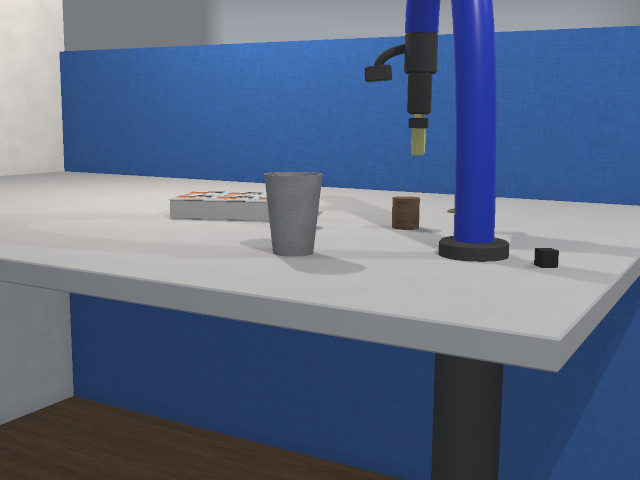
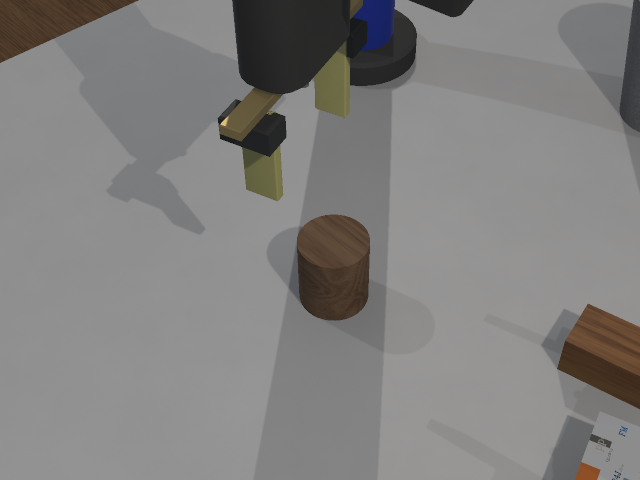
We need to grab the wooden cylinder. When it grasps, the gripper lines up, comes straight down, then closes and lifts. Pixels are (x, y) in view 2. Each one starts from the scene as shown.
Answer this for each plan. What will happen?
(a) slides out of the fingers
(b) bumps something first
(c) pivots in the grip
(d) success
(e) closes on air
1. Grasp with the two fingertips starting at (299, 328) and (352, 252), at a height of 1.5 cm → d
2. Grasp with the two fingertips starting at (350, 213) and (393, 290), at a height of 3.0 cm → a
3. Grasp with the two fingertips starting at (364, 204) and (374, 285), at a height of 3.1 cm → a
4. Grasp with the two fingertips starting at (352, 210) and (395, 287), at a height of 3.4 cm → a
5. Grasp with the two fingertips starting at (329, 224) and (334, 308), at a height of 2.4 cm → d
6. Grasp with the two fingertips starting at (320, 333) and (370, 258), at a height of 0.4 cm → d
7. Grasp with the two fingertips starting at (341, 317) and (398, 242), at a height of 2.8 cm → a
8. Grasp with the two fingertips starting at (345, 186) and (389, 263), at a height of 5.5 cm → e
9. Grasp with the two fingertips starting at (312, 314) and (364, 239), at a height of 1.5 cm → d
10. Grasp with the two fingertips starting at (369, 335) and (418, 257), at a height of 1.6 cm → e
